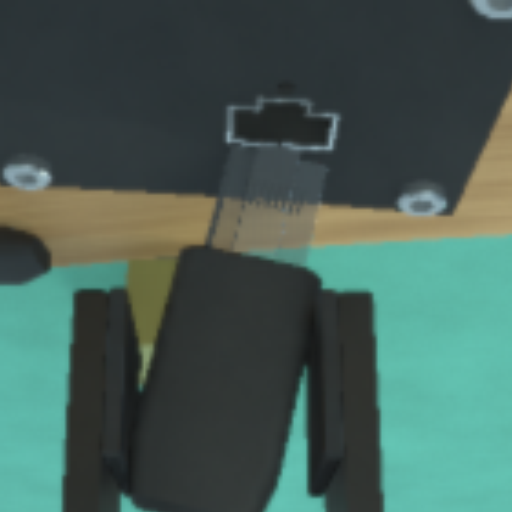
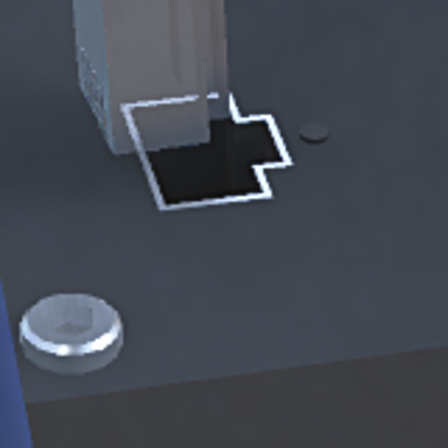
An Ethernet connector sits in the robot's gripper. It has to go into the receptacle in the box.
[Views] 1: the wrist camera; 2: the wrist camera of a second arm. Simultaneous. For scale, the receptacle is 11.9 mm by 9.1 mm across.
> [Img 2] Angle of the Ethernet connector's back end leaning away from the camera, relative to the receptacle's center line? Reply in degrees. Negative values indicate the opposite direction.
9
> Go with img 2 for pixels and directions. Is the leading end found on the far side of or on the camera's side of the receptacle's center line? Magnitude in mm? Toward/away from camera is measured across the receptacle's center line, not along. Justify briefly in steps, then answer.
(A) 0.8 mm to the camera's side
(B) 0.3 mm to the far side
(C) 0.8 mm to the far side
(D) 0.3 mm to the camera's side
Img 2: leading end at [143, 116], receptacle at [195, 150]
Img 1: leading end at [278, 167], receptacle at [281, 128]
Let g be the gap along the axis, d the offset away from img 2's camera, and s the offset to the right in img 2
s ≈ -3.5 mm
In img 2 it looks 2.3 mm out along the axis: 0.82 g + 0.57 d = 2.3
In img 1 it looks -0.1 mm across the axis (right is positive): -0.97 d + 0.24 s = -0.1
Solving: g = 3.3 mm, d = -0.8 mm
=> A
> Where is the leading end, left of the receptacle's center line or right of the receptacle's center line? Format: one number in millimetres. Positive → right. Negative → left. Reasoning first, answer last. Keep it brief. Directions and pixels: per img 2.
Leading end at [143, 116], receptacle at [195, 150]
Gap along the axis ≈ 3.4 mm
Pushed straight in, it lands at [144, 156]
Its miss has a component of 50.9 px left
Scale that way ≈ 14.48 px/mm
Offset = 50.9 / 14.48 = 3.5 mm
=> -3.5
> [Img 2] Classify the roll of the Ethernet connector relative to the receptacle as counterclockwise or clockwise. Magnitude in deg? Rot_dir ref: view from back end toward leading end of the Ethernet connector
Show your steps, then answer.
Across its leading end, its midline runs from [80, 124] to [206, 107]
Matched to the receptacle, that would run from [80, 124] to [206, 107]
So it's rolled about 0°
=> 0 degrees
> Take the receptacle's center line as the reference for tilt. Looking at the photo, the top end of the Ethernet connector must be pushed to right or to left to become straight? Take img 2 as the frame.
right
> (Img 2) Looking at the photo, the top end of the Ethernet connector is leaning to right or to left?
left
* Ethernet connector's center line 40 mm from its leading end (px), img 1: [200, 485]
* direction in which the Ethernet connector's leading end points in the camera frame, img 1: [0.22, -0.92, 0.32]
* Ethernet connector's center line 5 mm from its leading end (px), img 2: [139, 48]
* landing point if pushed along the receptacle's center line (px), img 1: [279, 144]
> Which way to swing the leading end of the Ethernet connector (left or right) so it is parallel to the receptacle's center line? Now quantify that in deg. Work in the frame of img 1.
left, 9 degrees
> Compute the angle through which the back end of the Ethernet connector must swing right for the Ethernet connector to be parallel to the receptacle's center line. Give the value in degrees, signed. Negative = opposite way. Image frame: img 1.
9
